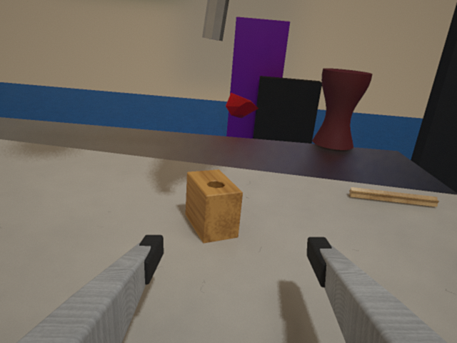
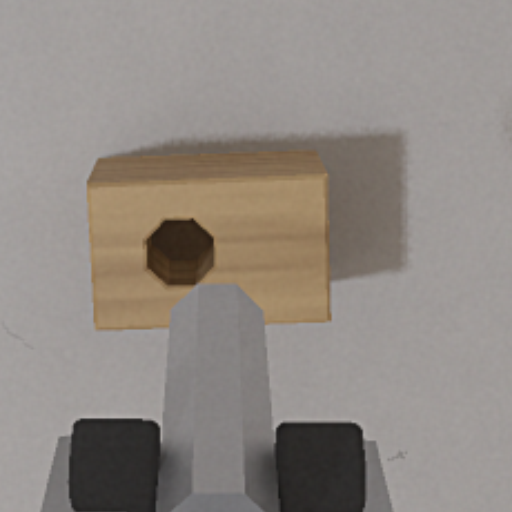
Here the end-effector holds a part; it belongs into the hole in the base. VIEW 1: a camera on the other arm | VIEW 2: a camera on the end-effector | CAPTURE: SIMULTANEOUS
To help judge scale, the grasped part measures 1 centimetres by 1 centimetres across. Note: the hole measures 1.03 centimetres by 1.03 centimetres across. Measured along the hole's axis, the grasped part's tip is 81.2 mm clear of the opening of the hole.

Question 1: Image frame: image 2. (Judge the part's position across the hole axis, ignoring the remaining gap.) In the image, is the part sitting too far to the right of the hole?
Yes
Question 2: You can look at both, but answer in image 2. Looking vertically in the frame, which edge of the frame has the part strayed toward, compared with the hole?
The top edge
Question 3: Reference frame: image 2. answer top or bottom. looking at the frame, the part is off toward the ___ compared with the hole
top
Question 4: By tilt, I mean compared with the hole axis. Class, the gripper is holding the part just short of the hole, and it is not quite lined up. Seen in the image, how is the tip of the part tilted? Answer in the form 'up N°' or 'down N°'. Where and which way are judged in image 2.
up 6°
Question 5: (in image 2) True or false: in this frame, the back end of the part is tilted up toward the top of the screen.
False
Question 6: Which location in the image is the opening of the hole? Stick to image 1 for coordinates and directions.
[215, 184]
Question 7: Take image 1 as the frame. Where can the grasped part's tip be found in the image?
[212, 39]
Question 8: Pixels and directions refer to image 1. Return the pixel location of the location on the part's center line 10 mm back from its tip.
[215, 18]
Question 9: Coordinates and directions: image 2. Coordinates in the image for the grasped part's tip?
[216, 328]
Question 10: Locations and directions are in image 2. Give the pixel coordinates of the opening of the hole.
[180, 253]
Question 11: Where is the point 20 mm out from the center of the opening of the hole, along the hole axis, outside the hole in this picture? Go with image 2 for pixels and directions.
[178, 277]
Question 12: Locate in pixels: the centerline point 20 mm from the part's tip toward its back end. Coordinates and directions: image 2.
[217, 391]
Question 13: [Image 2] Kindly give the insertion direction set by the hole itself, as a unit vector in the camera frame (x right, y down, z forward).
[-0.02, -0.24, 0.97]
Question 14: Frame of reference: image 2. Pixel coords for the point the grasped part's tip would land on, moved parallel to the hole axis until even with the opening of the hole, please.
[213, 213]
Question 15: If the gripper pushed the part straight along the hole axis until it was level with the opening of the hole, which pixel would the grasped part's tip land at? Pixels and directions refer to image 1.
[203, 181]
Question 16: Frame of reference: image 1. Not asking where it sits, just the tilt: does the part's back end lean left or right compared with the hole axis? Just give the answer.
right
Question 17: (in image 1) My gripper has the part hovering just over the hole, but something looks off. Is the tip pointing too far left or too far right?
Too far left.
